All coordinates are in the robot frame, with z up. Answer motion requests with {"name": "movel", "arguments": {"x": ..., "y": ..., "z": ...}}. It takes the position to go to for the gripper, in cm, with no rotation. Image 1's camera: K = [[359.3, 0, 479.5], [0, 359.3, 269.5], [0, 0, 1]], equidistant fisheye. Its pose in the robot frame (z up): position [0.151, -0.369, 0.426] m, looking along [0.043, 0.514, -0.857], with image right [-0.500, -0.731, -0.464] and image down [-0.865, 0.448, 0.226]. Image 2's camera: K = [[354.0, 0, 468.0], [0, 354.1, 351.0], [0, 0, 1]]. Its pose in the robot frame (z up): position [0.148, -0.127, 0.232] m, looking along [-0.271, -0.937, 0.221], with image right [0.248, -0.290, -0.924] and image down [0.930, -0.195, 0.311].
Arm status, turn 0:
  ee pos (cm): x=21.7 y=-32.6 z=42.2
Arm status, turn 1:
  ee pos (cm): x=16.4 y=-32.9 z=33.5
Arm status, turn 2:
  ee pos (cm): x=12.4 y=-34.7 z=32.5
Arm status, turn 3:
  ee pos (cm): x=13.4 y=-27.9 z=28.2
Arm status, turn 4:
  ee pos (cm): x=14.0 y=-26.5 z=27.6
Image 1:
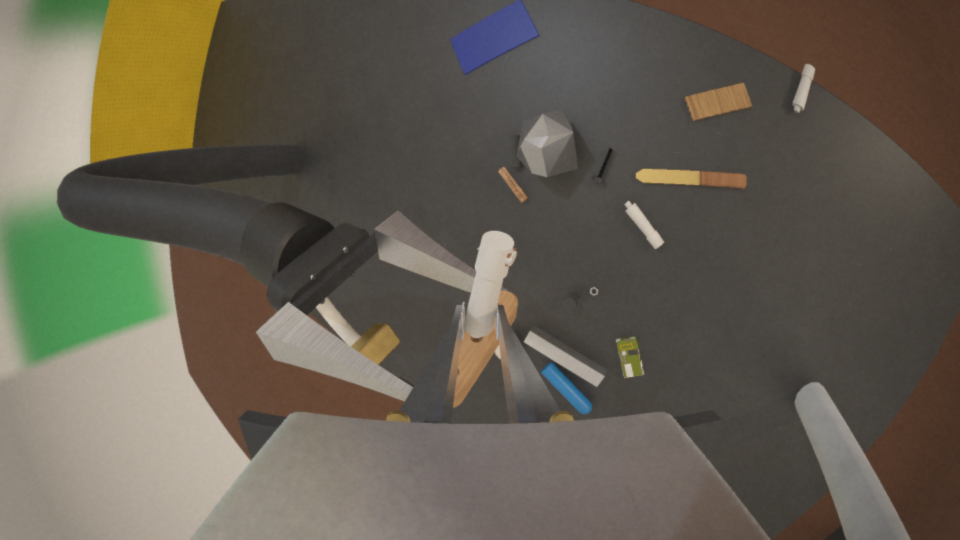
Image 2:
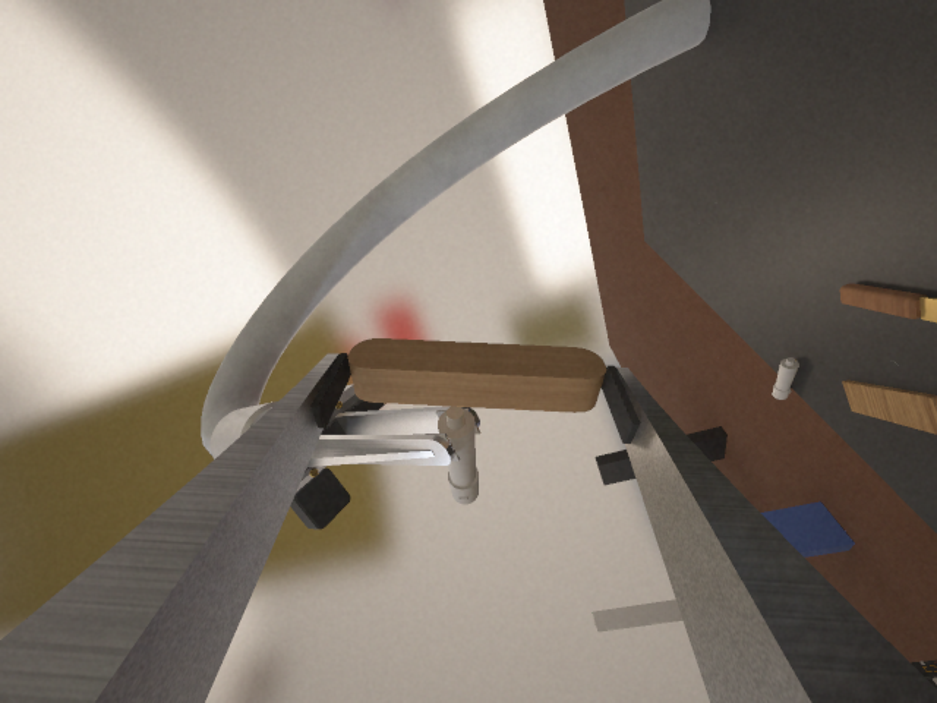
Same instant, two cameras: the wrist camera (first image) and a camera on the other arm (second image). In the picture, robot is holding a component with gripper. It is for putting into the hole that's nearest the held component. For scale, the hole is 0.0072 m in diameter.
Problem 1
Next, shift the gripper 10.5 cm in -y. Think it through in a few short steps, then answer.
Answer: Now at x=14.0 y=-26.5 z=27.6
Move by x=0.0 y=-10.5 z=0.0
x: 14.0 + 0.0 = 14.0
y: -26.5 - 10.5 = -37.0
z: 27.6 + 0.0 = 27.6
Answer: {"name": "movel", "arguments": {"x": 14.0, "y": -37.0, "z": 27.6}}
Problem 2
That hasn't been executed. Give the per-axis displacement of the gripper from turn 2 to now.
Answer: x=1.6 y=8.2 z=-4.9
